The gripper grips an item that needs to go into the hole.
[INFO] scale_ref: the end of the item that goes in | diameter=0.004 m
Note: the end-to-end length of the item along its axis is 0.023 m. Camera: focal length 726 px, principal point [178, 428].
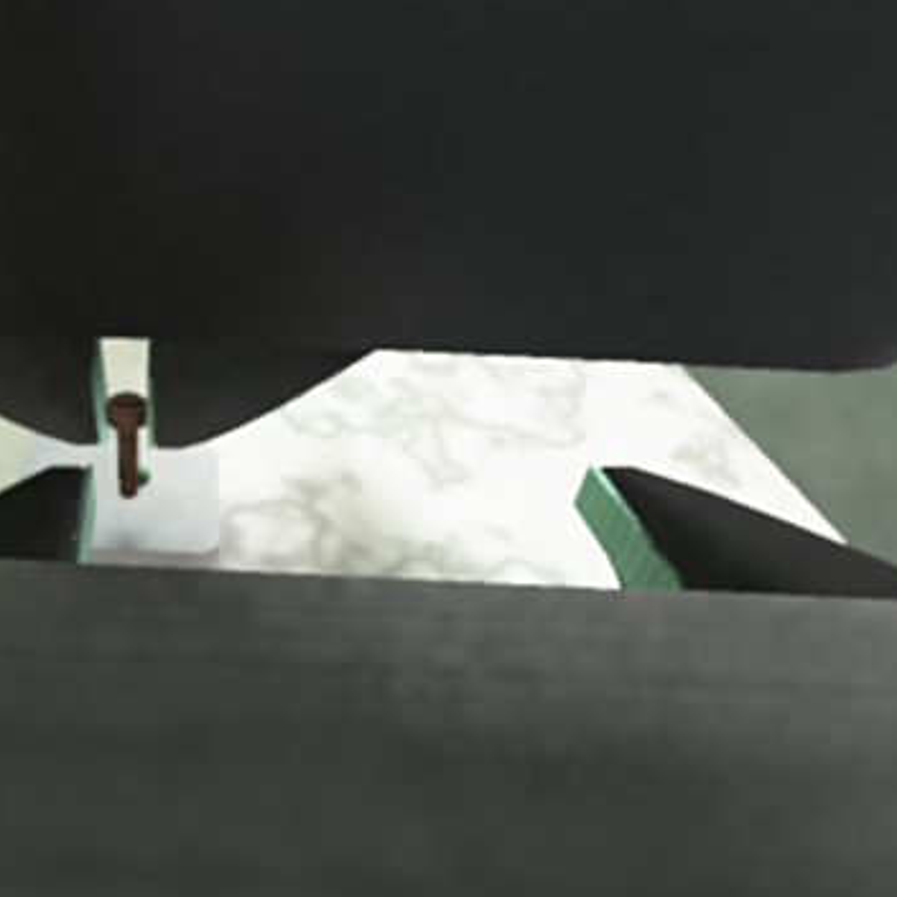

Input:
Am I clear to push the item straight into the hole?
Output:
Not yet. Move the item 1 mm to the right and 11 mm further from the camera. Then guide it straight in.

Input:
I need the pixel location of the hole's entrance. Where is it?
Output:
[134, 476]

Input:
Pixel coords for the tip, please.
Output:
[128, 491]

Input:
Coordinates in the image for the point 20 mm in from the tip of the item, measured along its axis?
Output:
[127, 417]

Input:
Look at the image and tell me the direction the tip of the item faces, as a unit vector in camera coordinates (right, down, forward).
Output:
[-0.04, 0.71, 0.70]

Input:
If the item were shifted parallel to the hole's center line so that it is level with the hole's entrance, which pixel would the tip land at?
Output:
[128, 516]

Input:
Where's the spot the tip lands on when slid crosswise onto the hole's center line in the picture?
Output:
[134, 452]

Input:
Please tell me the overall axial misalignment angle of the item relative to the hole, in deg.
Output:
0.0°
